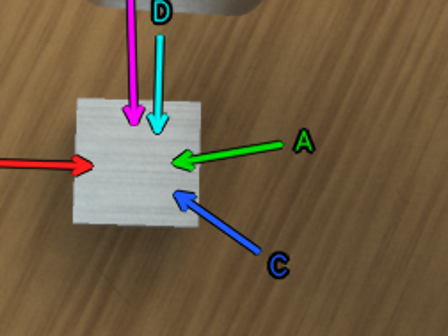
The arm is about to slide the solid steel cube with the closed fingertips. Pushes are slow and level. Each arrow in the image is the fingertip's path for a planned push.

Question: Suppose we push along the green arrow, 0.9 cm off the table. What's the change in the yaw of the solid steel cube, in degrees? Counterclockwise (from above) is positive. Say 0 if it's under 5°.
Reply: 0
